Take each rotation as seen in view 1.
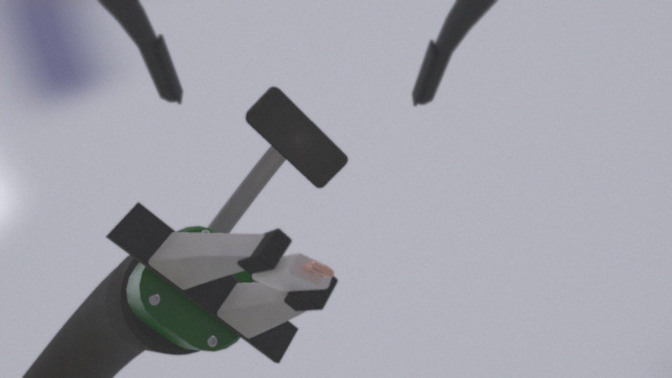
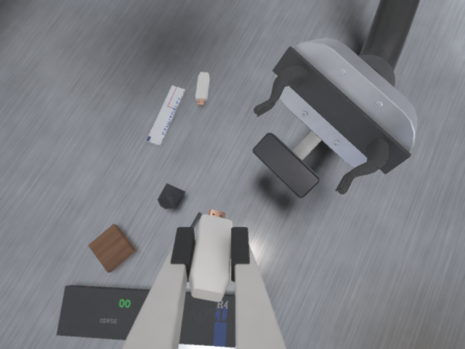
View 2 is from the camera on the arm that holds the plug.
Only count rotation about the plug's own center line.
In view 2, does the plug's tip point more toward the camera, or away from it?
Away

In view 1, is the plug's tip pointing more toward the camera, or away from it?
Toward

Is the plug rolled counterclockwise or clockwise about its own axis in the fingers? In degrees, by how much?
Counterclockwise, 15 degrees

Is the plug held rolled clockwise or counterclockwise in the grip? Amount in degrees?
Counterclockwise, 15 degrees
